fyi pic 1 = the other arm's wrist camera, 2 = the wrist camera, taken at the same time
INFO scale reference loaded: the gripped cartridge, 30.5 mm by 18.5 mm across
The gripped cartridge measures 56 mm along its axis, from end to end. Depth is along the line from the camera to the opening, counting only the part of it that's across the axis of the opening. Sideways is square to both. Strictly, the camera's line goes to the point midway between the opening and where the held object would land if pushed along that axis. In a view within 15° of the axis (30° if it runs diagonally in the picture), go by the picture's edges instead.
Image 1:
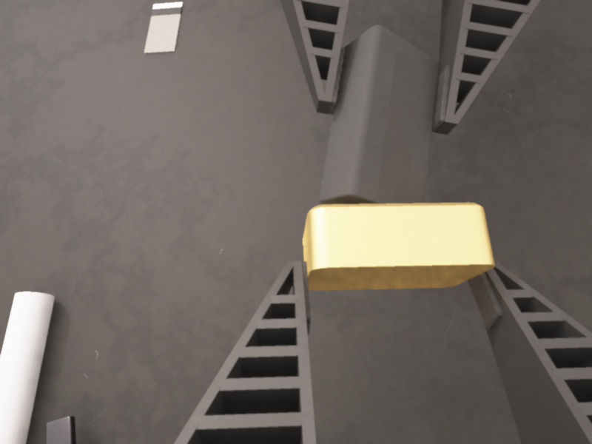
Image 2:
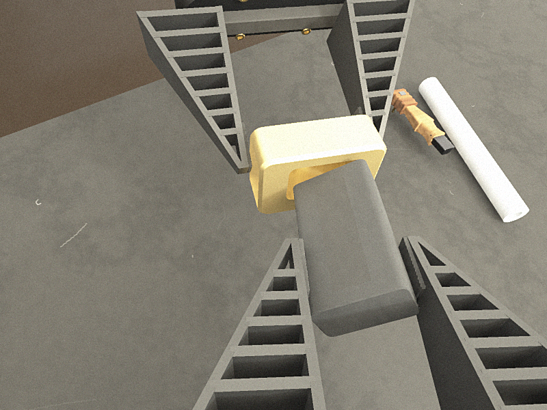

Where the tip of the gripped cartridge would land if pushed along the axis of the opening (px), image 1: x=371, y=221
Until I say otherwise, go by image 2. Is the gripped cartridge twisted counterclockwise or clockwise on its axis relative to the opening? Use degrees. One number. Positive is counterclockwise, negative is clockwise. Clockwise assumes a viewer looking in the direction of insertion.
+29
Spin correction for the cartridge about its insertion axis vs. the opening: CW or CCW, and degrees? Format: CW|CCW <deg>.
CW 29
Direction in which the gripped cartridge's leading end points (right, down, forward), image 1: [-0.17, 0.96, -0.20]
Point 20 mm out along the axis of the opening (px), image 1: x=375, y=163
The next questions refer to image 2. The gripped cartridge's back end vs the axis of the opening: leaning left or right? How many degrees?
7° left
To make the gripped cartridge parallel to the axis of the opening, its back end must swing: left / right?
Right
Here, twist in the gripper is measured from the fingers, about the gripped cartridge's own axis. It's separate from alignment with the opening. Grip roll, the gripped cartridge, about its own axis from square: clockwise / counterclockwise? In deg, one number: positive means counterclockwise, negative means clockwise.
+29
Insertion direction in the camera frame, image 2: [-0.24, -0.79, 0.56]
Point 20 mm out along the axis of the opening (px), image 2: x=341, y=220
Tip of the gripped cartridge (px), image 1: x=370, y=211
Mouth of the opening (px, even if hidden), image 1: x=381, y=220
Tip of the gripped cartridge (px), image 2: x=334, y=186
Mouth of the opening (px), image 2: x=325, y=180
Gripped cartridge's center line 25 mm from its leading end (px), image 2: x=345, y=234
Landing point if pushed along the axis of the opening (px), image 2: x=331, y=180
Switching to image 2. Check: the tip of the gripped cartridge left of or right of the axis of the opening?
Right
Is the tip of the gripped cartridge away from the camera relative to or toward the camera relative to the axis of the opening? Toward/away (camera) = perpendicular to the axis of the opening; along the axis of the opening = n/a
Away
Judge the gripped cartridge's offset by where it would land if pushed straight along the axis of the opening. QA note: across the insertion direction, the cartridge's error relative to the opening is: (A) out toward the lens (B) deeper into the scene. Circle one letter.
B
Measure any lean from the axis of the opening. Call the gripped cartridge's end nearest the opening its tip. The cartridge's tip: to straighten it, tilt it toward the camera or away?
Toward, by 12°.
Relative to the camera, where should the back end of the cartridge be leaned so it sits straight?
Away from the camera
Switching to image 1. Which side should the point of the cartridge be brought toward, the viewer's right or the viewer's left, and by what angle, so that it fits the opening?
The viewer's right, 13°
